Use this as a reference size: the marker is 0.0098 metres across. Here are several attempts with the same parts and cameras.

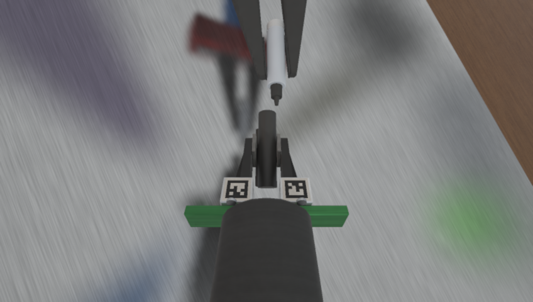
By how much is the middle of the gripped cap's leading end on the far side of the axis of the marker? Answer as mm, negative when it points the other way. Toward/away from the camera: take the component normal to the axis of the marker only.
-3
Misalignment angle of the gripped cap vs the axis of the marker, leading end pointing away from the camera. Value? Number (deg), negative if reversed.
0
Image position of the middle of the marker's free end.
(276,105)

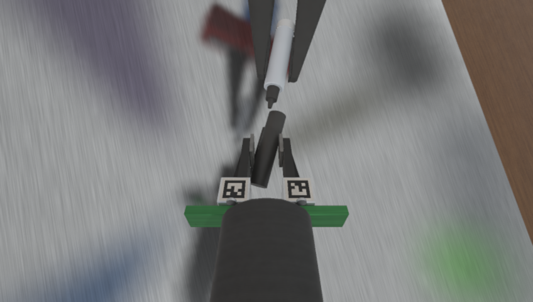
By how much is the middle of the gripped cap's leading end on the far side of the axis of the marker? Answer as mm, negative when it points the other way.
7
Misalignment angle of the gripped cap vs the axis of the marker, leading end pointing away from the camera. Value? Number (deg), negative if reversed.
0
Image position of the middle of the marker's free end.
(269,107)

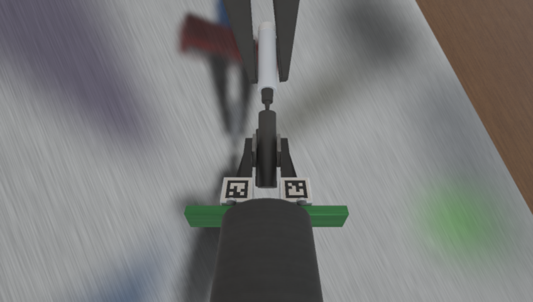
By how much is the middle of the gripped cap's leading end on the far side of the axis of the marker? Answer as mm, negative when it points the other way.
0
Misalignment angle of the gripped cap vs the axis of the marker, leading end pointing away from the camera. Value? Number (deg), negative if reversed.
0
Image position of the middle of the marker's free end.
(267,109)
